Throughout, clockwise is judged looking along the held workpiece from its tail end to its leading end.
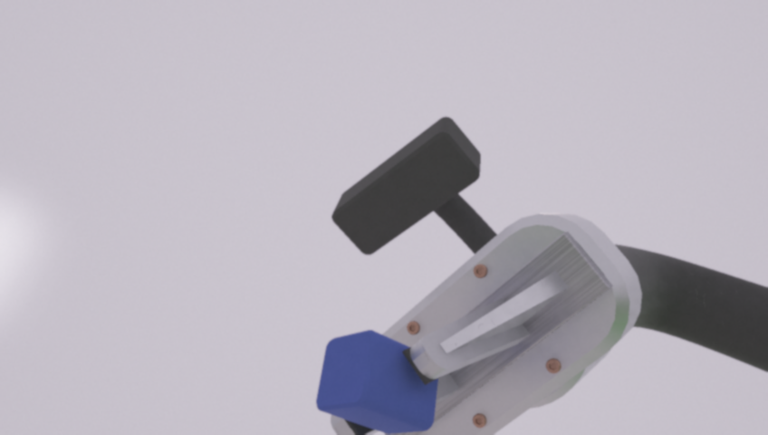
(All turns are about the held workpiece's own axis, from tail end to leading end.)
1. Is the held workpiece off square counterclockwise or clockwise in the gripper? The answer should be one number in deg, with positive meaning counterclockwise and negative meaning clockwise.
28
